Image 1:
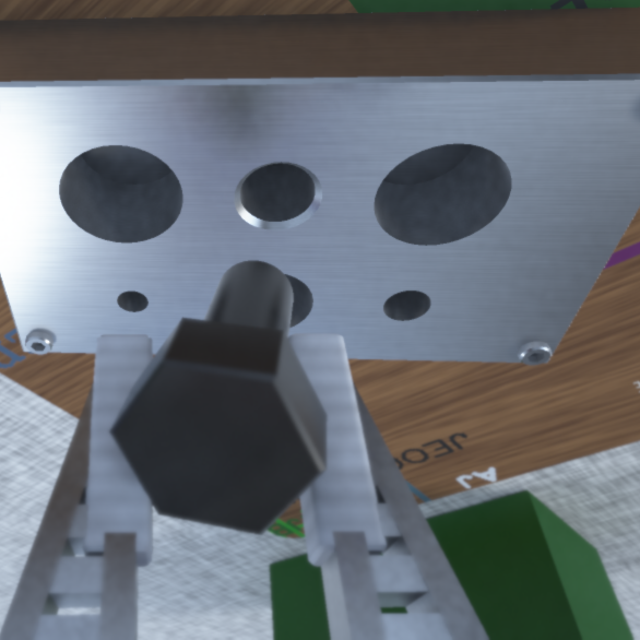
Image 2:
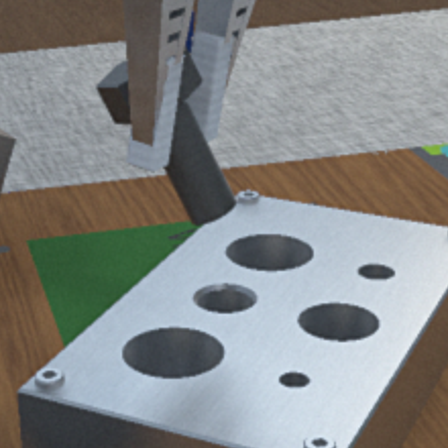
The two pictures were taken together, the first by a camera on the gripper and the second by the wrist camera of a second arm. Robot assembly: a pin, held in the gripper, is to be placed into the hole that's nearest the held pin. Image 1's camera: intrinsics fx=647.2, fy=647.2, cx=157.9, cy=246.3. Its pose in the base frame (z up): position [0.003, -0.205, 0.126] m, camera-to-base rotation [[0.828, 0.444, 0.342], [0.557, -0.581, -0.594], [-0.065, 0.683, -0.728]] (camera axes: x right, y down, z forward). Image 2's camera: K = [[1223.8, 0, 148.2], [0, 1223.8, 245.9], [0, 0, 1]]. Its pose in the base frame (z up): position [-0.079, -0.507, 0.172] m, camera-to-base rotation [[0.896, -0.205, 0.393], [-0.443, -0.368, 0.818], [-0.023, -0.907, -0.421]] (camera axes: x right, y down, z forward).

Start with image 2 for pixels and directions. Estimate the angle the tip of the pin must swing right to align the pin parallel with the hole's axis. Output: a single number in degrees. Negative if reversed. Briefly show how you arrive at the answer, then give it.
Tip at (214, 211)
20 mm back along its center line: (178, 142)
If it were straight, that would be at (214, 135)
The difference has a component of 35.2 px left
At about 4.16 px/mm, that's 35.2 / 4.16 = 8.5 mm
Its rear end leans asin(8.5 / 20) = 25° that way, so its tip points right
=> -25
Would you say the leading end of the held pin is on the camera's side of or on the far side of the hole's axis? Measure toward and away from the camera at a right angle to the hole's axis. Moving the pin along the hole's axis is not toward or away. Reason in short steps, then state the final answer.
Image 2: tip at (214, 211), hole at (225, 298)
Image 1: tip at (254, 295), hole at (277, 197)
Let g be the gap along the axis, d the offset away from image 2's camera, and s the offset to the right in image 2
s ≈ -2.8 mm
In image 2 it looks 21.3 mm out along the axis: 0.89 g + 0.46 d = 21.3
In image 1 it looks -5.4 mm across the axis (right is positive): 0.97 d + 0.25 s = -5.4
Solving: g = 26.4 mm, d = -4.8 mm
=> camera's side
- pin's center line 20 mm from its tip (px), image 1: (239, 354)
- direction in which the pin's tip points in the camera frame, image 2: [0.44, 0.83, 0.35]
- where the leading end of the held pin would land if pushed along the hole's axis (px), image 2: (214, 306)
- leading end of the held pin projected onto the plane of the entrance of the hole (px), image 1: (248, 195)
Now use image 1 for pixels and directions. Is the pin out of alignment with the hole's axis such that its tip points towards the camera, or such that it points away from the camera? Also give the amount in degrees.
24 degrees away
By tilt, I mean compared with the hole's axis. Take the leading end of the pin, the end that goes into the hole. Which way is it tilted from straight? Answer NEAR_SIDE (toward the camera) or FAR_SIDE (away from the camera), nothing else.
FAR_SIDE
